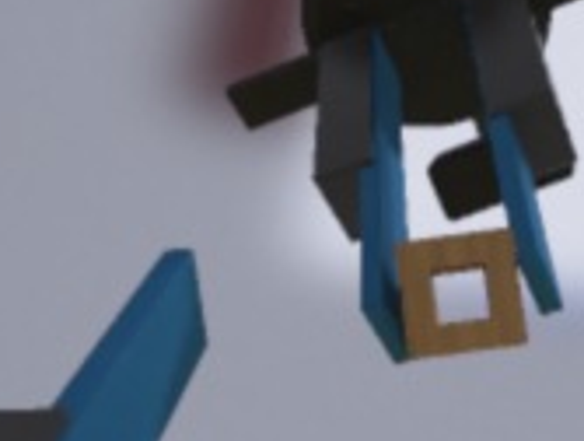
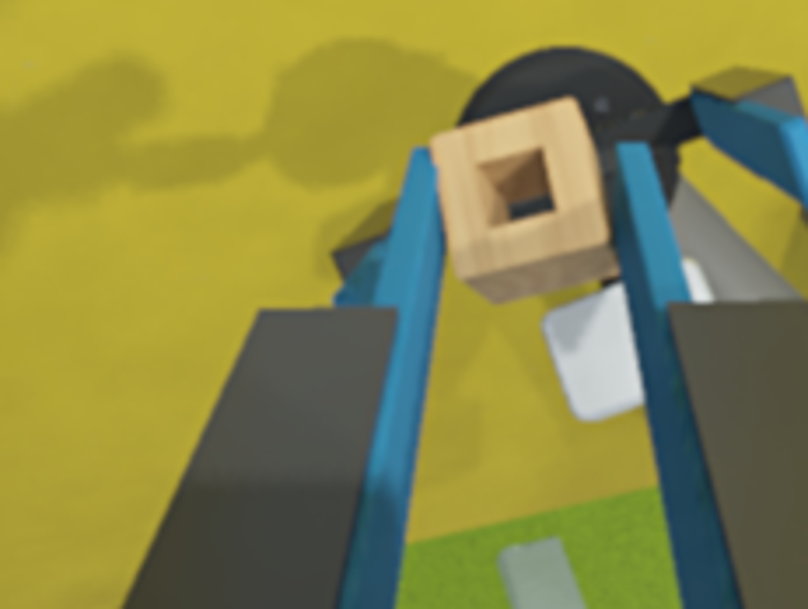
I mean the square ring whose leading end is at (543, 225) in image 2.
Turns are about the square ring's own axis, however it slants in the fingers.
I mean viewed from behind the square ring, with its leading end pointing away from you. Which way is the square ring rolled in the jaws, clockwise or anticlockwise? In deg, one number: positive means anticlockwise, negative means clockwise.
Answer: 11
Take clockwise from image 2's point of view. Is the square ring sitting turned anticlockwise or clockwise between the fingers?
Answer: Anticlockwise
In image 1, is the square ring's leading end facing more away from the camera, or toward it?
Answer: Toward
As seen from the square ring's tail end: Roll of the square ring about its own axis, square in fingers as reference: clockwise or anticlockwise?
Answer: Anticlockwise
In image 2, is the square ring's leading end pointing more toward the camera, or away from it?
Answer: Away
